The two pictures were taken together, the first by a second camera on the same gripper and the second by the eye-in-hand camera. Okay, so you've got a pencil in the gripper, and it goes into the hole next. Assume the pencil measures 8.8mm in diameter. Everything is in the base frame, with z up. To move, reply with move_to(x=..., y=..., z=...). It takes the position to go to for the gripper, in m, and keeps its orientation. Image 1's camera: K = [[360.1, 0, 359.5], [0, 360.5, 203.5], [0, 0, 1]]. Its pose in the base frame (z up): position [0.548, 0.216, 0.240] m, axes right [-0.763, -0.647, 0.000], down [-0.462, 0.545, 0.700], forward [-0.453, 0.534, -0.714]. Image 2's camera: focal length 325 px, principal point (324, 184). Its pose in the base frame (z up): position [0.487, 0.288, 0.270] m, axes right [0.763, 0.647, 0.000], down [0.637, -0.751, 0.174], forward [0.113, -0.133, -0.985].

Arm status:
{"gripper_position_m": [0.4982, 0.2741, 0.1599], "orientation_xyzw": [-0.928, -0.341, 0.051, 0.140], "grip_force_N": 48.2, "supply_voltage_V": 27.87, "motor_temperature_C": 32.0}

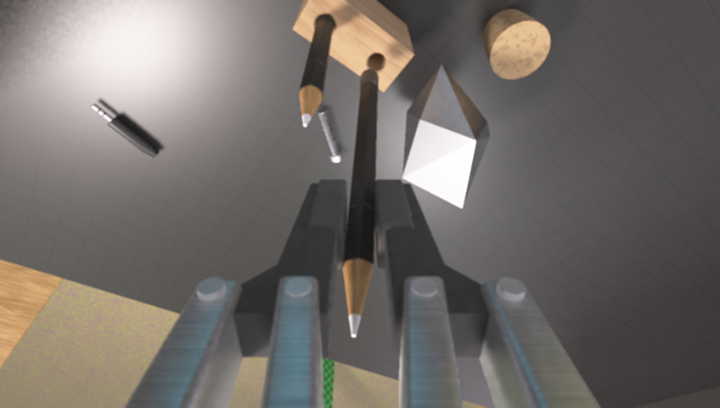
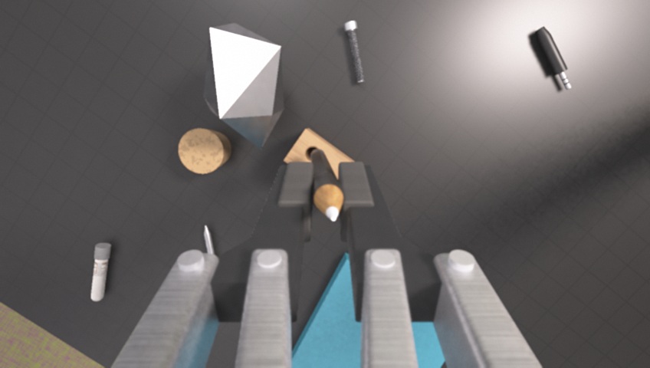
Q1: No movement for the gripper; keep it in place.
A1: move_to(x=0.4982, y=0.2741, z=0.1599)
